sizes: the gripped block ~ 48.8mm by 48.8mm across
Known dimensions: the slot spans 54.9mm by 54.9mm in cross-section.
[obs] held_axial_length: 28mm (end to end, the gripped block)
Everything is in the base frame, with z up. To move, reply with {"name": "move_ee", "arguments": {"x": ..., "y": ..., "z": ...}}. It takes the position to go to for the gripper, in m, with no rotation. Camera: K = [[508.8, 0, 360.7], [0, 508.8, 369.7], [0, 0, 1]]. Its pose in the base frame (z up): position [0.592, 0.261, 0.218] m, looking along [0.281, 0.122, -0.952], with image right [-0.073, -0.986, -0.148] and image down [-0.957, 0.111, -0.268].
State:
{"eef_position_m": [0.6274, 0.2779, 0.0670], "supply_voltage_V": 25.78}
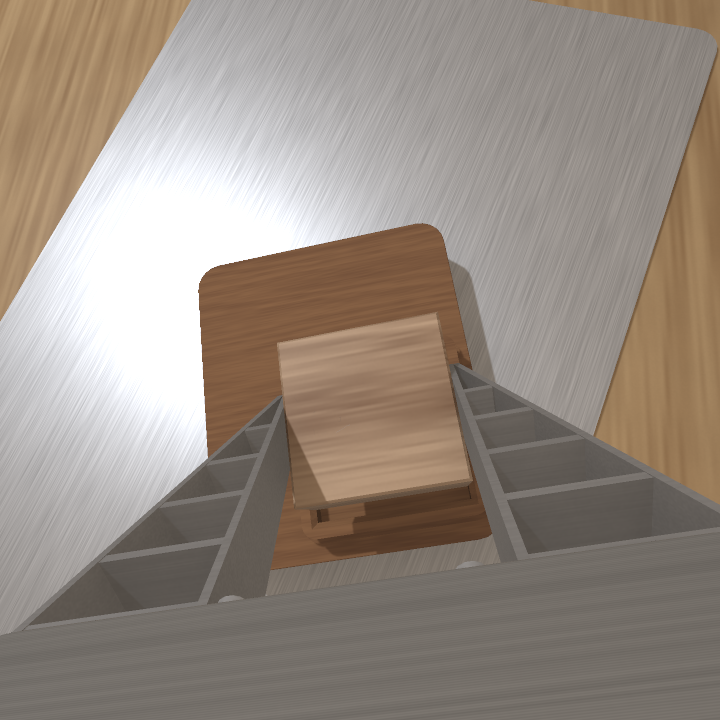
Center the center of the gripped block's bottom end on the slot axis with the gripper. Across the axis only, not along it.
{"name": "move_ee", "arguments": {"x": 0.6267, "y": 0.2794, "z": 0.0670}}
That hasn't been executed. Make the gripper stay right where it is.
{"name": "move_ee", "arguments": {"x": 0.6274, "y": 0.2779, "z": 0.0670}}
